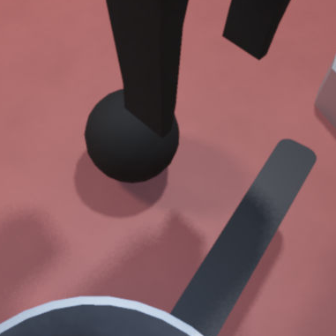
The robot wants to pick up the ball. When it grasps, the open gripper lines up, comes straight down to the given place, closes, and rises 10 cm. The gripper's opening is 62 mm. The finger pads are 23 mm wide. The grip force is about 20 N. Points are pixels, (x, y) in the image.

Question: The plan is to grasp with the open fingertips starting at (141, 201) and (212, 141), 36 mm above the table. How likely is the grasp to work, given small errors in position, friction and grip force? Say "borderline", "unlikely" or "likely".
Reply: unlikely
